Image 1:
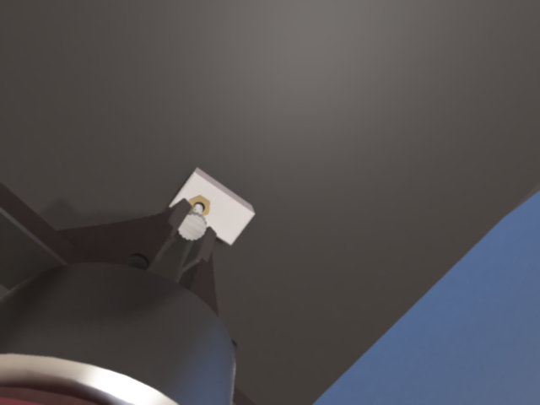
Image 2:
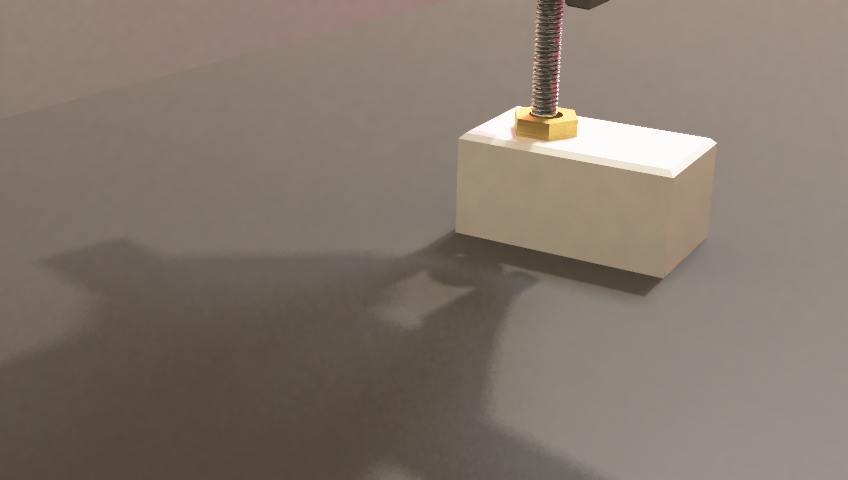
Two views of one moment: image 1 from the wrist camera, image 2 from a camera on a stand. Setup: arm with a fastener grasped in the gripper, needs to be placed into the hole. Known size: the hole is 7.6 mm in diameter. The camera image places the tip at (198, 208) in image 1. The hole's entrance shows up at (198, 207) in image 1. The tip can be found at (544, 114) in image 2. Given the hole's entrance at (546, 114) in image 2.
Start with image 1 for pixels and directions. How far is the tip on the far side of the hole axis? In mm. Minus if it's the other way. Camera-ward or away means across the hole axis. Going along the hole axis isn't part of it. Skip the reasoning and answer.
1
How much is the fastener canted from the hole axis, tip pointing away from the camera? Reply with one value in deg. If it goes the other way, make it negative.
0
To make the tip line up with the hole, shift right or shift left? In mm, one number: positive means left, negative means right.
0
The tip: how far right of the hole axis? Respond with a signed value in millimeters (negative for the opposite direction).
0
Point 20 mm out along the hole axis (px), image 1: (196, 217)
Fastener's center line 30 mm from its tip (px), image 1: (193, 223)
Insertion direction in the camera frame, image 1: [-0.17, -0.26, 0.95]
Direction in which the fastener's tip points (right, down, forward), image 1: [-0.17, -0.26, 0.95]
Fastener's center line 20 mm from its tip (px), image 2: (549, 24)
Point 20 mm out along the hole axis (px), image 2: (551, 24)
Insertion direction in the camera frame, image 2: [-0.02, 0.93, 0.37]
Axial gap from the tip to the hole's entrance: 0 mm
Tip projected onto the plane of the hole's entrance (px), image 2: (544, 114)
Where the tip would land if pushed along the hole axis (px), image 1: (198, 208)
